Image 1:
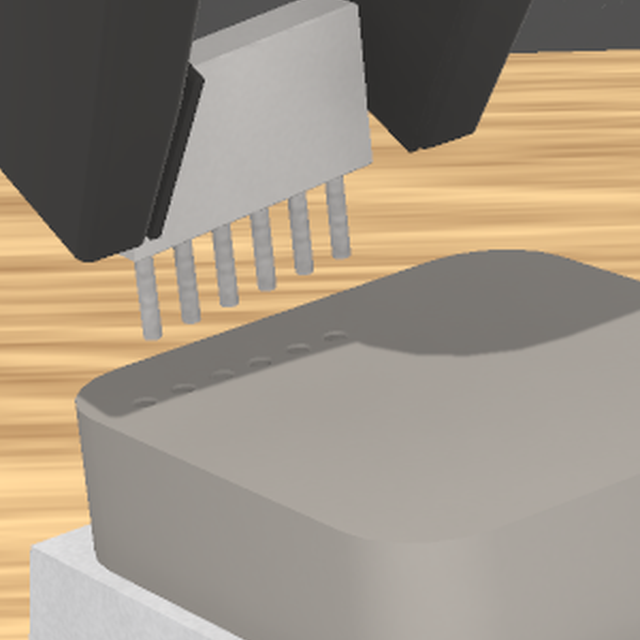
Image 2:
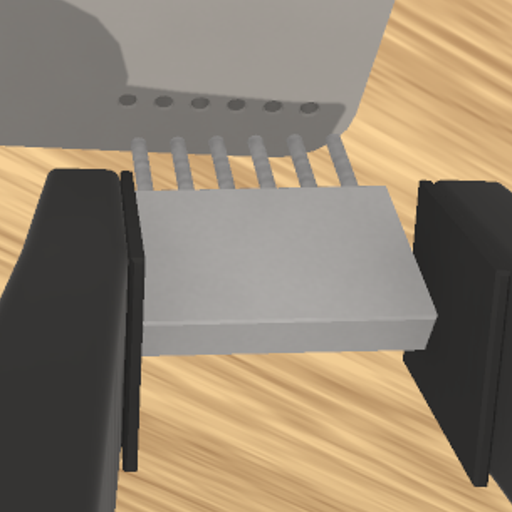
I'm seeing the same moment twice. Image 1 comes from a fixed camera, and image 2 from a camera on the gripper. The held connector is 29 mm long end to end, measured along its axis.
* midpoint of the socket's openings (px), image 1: (241, 368)
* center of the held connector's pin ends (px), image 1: (248, 295)
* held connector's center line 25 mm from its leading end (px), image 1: (224, 81)
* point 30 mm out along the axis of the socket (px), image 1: (211, 107)
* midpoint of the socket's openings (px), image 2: (218, 105)
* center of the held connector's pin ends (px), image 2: (235, 141)
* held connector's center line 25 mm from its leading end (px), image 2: (277, 303)
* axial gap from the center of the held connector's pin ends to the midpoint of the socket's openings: 9.8 mm
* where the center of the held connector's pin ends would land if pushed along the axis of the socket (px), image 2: (227, 85)
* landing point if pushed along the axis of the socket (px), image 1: (258, 379)
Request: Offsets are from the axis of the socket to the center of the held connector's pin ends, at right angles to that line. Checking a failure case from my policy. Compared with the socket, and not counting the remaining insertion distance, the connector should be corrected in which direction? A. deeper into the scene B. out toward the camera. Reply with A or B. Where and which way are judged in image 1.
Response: A
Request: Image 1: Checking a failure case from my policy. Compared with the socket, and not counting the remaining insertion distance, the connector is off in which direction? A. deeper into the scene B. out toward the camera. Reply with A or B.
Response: B
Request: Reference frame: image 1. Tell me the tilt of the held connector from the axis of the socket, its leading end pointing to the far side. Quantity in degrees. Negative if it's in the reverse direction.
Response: +6
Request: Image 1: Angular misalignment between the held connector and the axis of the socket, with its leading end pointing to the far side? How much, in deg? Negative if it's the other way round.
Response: +6
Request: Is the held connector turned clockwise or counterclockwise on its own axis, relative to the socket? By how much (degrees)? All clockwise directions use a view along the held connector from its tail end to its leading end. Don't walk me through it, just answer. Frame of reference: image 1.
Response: counterclockwise, 1°
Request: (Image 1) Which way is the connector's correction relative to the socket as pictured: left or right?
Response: Left
